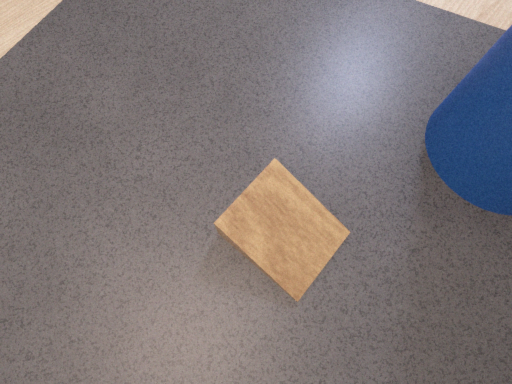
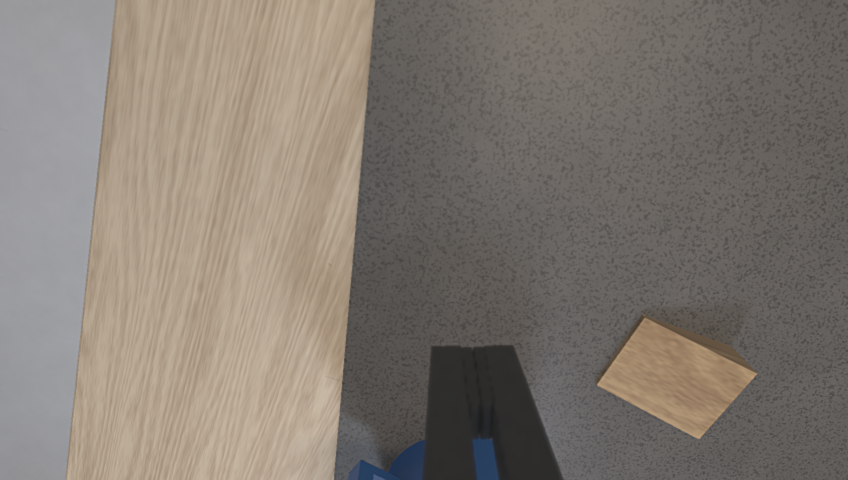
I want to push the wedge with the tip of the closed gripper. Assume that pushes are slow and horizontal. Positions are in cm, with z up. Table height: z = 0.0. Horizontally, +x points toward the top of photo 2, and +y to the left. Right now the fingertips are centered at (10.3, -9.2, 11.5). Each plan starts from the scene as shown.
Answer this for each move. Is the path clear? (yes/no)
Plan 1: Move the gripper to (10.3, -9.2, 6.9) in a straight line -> yes
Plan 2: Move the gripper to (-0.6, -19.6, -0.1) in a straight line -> no
